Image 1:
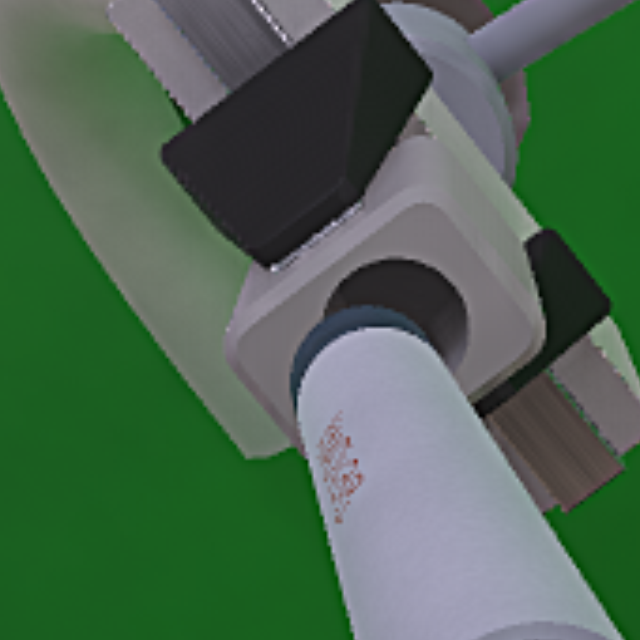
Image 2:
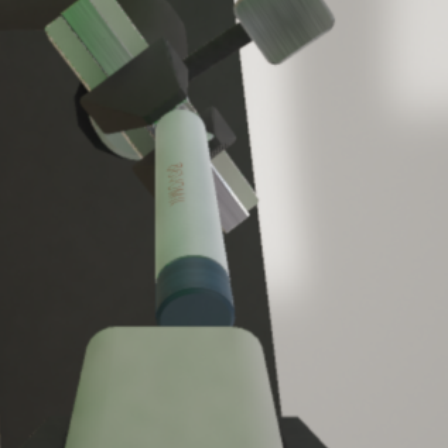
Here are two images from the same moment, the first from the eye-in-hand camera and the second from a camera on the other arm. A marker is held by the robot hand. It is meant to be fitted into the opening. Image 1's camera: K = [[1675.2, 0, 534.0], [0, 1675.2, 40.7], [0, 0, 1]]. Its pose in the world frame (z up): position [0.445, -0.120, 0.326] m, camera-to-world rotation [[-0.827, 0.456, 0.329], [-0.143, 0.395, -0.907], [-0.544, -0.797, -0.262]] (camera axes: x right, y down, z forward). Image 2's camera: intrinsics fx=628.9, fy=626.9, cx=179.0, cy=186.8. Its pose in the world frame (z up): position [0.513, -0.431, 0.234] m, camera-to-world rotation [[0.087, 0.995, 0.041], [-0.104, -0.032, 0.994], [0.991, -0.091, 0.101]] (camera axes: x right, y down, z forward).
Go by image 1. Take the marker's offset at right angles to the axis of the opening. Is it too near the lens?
Yes
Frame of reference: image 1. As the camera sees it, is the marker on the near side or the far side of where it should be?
the near side
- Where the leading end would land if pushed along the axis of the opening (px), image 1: [369, 312]
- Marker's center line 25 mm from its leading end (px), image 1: [388, 433]
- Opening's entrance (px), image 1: [395, 330]
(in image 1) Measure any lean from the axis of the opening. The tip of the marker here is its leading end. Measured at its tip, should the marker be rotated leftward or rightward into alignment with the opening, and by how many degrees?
Rightward, 7.6°
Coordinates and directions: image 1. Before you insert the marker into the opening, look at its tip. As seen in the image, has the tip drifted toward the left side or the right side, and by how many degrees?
The left side, 7.6 degrees
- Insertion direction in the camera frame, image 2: [0.00, 0.37, -0.93]
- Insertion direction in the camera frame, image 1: [-0.07, -0.12, 0.99]
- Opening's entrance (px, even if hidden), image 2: [176, 401]
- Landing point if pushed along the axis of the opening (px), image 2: [199, 407]
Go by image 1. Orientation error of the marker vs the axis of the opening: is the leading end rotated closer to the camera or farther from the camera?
Farther
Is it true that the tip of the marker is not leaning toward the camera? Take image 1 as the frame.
Yes
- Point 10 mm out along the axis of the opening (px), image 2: [176, 367]
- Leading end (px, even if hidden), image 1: [363, 376]
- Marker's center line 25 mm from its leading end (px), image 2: [190, 255]
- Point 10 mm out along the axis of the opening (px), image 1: [395, 352]
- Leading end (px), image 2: [195, 321]
